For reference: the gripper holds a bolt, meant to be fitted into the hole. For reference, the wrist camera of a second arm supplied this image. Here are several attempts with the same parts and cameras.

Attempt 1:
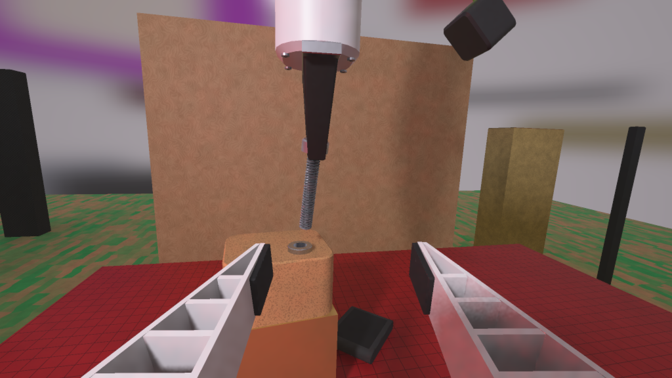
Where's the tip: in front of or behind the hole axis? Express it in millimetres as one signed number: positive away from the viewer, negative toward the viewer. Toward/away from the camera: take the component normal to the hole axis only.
1.4
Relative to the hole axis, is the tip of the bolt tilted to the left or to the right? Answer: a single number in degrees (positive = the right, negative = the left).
-6
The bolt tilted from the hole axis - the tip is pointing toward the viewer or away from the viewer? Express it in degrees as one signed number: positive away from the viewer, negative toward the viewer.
10
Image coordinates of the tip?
x=305, y=227
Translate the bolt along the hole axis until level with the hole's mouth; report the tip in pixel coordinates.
x=305, y=244
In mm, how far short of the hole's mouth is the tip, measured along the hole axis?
14.0 mm

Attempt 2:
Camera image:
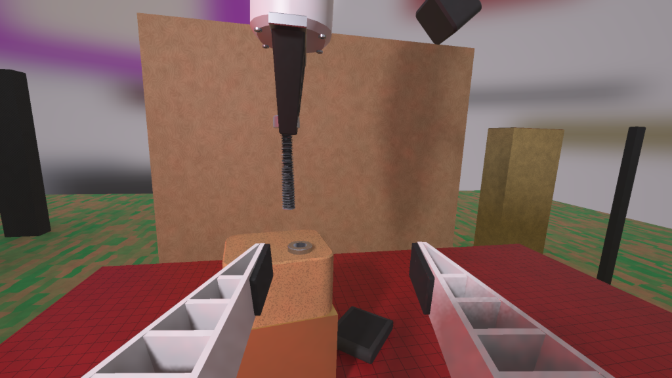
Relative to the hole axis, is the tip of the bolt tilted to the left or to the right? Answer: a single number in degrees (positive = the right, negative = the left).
2
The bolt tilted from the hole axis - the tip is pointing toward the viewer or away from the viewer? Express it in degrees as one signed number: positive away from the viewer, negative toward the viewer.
-3
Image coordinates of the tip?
x=288, y=208
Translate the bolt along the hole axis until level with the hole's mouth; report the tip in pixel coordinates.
x=288, y=245
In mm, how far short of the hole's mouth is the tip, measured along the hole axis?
28.9 mm

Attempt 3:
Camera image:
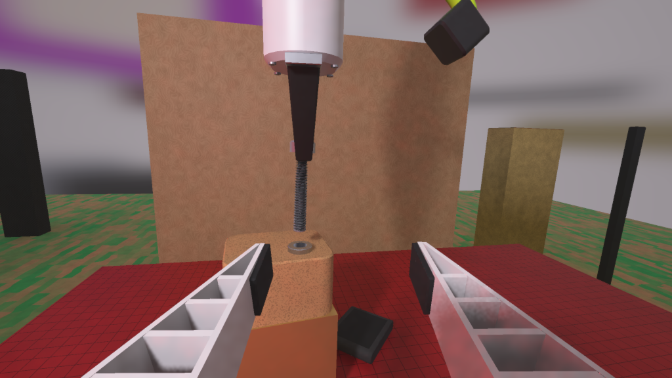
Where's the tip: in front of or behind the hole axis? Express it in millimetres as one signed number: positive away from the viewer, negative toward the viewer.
1.4
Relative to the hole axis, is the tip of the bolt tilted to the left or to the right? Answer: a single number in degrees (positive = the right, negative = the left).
-2
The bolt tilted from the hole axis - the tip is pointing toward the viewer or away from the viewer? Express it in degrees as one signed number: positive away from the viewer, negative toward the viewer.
-3
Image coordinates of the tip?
x=299, y=230
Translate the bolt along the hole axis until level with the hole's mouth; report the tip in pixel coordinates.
x=299, y=244
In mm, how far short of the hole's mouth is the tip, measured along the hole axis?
11.3 mm

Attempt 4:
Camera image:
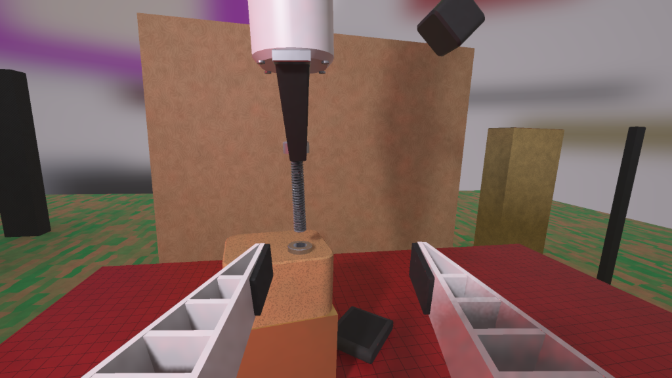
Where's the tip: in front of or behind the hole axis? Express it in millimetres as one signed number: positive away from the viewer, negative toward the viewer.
1.4
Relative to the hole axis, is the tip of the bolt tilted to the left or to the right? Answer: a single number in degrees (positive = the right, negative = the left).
3
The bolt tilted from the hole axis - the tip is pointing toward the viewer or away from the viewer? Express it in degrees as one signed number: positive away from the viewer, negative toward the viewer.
2
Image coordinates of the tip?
x=300, y=230
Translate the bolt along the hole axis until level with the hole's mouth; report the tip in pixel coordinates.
x=300, y=244
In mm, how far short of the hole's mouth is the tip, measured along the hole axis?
11.4 mm
